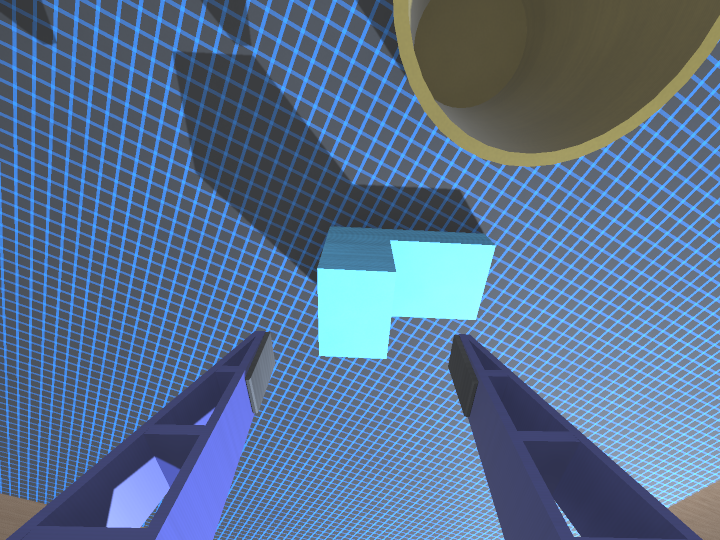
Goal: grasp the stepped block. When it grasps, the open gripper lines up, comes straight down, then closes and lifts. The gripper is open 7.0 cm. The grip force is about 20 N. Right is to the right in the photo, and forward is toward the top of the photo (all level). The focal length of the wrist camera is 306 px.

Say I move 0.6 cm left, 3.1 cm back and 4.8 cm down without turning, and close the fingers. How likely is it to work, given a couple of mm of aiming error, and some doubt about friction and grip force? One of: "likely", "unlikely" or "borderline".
borderline

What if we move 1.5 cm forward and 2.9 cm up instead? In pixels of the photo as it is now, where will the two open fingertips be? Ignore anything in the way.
(239, 376) and (483, 380)

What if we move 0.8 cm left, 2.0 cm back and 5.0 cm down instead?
(287, 315) and (410, 317)
